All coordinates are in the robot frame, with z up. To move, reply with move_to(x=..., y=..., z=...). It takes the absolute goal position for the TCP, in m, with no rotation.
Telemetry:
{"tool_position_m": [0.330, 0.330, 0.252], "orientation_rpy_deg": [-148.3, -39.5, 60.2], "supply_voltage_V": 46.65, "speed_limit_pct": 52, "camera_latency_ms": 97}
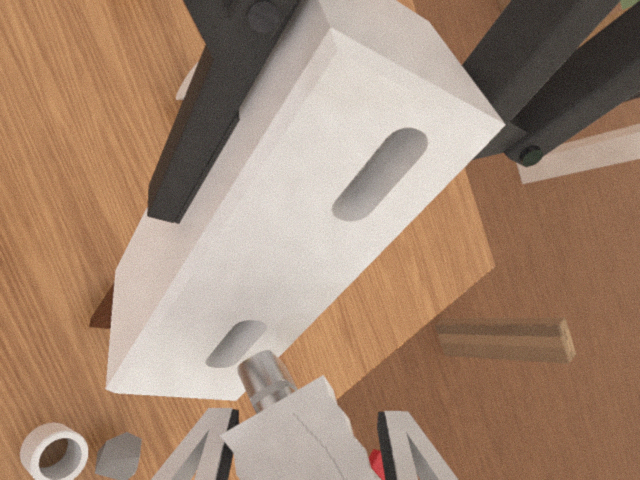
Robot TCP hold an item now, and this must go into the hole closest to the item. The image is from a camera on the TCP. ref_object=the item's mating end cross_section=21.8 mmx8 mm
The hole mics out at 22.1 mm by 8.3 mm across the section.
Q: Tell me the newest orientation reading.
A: [-148.3, -39.5, 60.2]
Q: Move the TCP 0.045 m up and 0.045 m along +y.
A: move_to(x=0.330, y=0.375, z=0.297)
